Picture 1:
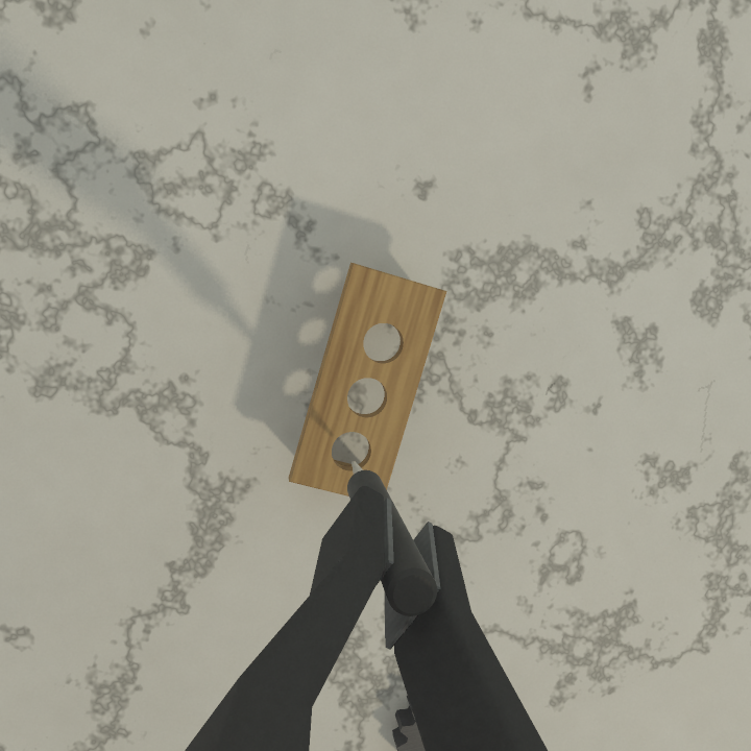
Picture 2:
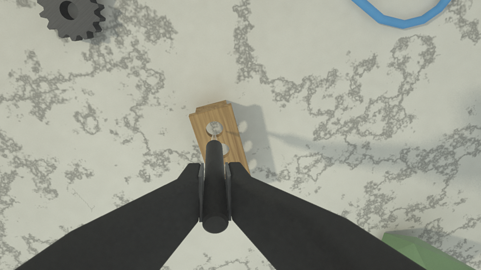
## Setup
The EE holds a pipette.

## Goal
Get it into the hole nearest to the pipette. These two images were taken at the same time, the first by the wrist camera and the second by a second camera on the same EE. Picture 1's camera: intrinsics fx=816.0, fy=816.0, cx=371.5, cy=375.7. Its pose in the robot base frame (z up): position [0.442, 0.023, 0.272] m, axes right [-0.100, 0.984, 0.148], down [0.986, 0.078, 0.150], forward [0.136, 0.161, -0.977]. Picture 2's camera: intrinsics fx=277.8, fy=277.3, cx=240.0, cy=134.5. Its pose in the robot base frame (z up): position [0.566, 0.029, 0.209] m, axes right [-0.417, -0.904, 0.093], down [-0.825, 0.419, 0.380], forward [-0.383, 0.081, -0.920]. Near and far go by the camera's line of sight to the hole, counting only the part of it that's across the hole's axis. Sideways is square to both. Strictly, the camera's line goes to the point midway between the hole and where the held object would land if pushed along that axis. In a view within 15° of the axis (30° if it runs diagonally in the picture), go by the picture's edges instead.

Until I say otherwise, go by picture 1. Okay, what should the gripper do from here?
It's lined up and straight, so push it straight in.
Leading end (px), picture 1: (353, 462)
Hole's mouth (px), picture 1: (351, 451)
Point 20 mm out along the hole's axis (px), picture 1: (359, 468)
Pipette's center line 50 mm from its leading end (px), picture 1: (378, 517)
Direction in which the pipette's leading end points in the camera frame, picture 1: [-0.14, -0.16, 0.98]
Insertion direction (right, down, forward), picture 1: [-0.15, -0.15, 0.98]
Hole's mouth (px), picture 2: (214, 129)
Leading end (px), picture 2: (214, 132)
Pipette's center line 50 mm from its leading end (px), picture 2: (214, 166)
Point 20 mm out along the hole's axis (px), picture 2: (214, 140)
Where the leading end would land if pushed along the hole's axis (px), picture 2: (213, 127)
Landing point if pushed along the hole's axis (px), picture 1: (350, 455)

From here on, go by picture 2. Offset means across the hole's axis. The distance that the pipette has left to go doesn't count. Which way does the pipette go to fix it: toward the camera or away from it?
Away from the camera, 1.4 mm.

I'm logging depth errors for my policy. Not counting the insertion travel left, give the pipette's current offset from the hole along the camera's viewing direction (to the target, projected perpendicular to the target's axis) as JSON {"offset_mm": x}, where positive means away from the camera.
{"offset_mm": -1.4}
